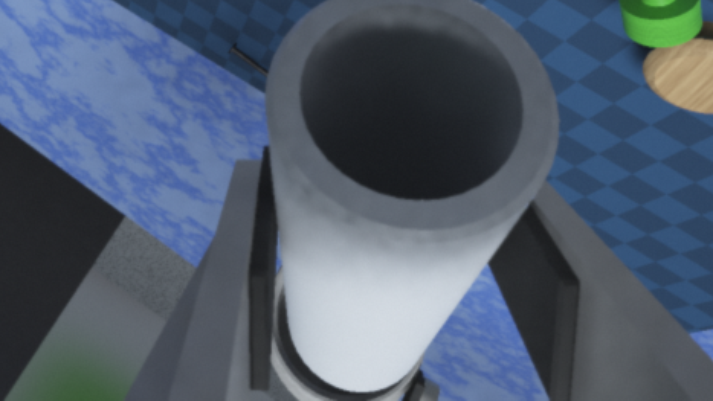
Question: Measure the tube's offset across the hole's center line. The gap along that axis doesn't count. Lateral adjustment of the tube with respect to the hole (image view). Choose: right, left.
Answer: Left

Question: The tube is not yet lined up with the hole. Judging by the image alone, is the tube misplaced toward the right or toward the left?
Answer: Toward the right

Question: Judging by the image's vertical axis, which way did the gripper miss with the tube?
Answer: Down

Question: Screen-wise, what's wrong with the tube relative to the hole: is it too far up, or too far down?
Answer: It's too far down on the screen.

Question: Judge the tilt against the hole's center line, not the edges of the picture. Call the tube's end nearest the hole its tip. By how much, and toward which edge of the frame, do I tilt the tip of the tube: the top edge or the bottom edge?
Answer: 4° toward the top edge

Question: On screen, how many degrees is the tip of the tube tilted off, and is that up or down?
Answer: 4°, down

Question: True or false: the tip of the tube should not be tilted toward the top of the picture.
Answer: False
